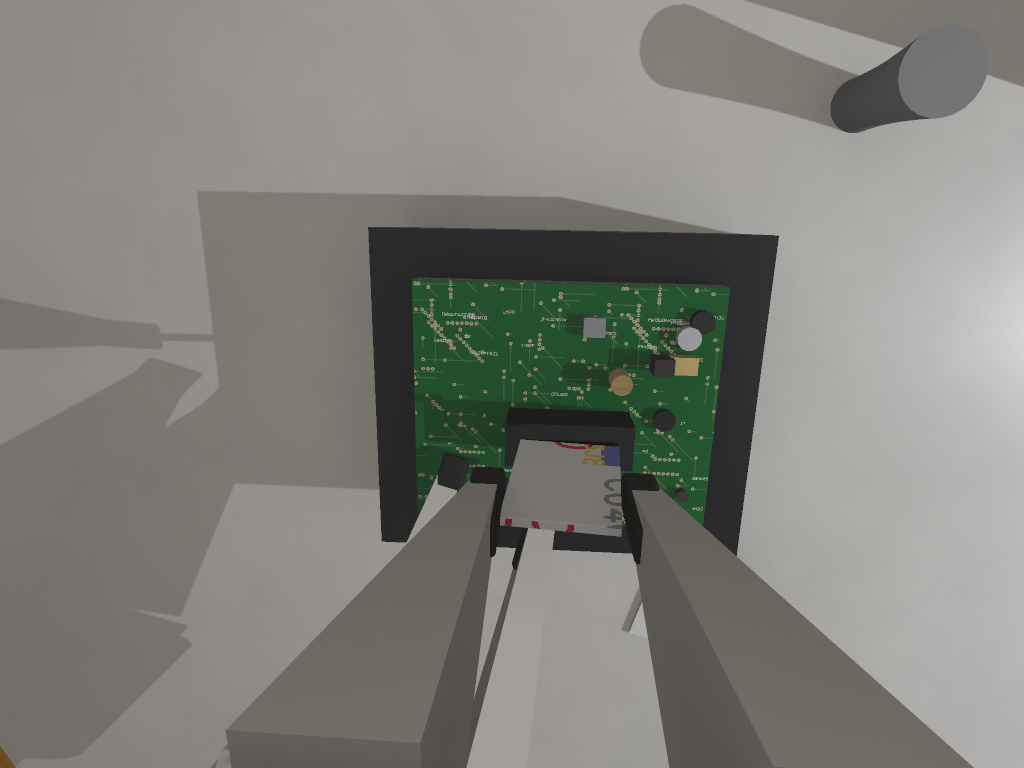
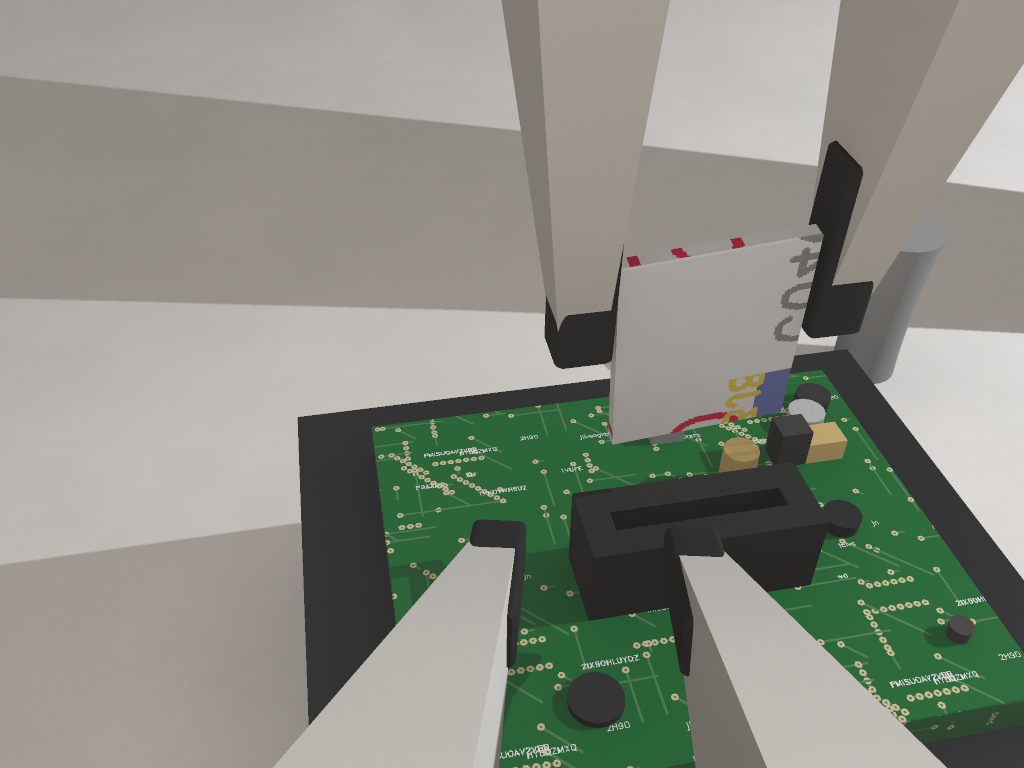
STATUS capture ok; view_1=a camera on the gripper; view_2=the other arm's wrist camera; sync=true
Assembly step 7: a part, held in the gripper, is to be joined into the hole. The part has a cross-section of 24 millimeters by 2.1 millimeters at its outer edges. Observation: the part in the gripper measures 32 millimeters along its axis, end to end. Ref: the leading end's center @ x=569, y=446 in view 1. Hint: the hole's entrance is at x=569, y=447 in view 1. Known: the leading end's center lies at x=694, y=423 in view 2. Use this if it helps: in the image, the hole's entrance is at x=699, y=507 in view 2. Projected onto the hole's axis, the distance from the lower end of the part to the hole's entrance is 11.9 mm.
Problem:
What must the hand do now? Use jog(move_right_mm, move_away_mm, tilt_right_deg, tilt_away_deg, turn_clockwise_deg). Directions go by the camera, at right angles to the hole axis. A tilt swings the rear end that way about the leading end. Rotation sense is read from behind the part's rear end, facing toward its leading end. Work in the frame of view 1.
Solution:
jog(-0.1, 4.9, 6, -8, 0)

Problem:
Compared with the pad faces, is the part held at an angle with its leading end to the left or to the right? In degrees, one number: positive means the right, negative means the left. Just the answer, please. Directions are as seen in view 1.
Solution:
5
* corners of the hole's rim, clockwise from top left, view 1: x=521, y=439, x=617, y=443, x=616, y=455, x=521, y=451
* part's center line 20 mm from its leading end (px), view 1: x=563, y=492
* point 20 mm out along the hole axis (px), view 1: x=571, y=478
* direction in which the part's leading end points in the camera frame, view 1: [0.15, -0.40, 0.91]
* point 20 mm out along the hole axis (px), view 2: x=718, y=400
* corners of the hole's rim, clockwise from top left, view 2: x=609, y=511, x=778, y=486, x=787, y=504, x=616, y=529
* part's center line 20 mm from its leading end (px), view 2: x=709, y=321
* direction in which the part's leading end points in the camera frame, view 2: [0.05, 0.66, 0.75]
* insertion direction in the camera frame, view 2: [0.00, 0.77, 0.64]
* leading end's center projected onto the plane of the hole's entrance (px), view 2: x=684, y=484
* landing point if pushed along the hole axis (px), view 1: x=567, y=430
